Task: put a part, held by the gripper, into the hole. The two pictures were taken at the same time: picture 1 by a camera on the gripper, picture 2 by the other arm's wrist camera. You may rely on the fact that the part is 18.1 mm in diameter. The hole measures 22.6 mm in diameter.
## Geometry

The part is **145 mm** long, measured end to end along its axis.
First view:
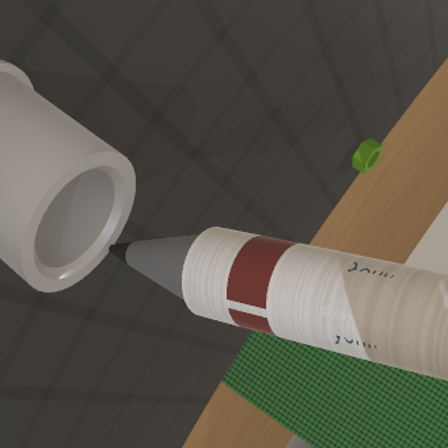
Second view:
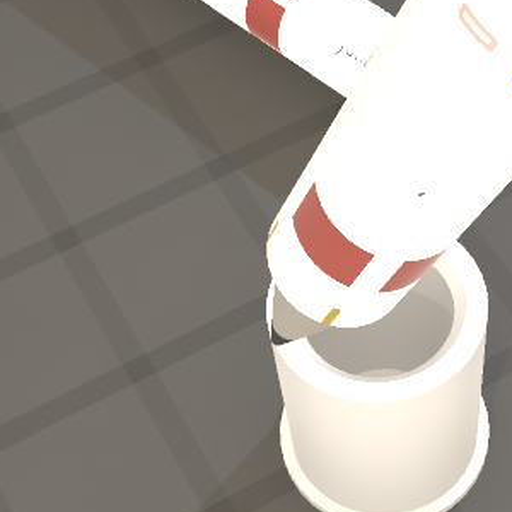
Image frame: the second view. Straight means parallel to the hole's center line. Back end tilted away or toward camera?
toward
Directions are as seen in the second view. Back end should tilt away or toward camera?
away
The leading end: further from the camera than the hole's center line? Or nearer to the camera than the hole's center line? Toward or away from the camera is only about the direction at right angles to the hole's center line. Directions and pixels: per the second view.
nearer
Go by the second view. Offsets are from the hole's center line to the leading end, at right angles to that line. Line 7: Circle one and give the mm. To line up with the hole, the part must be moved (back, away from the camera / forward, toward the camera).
Back, away from the camera, 4.2 mm
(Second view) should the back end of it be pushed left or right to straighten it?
left
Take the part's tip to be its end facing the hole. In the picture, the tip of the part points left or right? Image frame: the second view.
left
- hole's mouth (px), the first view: (81, 223)
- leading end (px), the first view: (111, 248)
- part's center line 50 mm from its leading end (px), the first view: (294, 291)
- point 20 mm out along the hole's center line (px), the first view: (146, 274)
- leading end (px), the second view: (277, 339)
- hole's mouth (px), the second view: (377, 304)
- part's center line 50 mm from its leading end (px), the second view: (395, 182)
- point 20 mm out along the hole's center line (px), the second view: (372, 223)
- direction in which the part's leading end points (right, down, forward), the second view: [-0.34, 0.30, 0.89]
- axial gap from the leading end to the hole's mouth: 0.5 mm
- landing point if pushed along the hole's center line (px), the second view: (277, 341)
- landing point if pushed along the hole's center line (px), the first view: (110, 247)
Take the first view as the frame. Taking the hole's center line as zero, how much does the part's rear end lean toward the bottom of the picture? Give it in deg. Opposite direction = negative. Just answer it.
-16
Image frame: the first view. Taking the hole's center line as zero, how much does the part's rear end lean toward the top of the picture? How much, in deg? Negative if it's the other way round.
16
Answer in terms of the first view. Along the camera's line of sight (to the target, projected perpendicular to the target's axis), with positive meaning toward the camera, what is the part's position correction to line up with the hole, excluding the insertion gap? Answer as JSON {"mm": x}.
{"mm": 15.5}
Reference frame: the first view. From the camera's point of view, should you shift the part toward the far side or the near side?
The near side
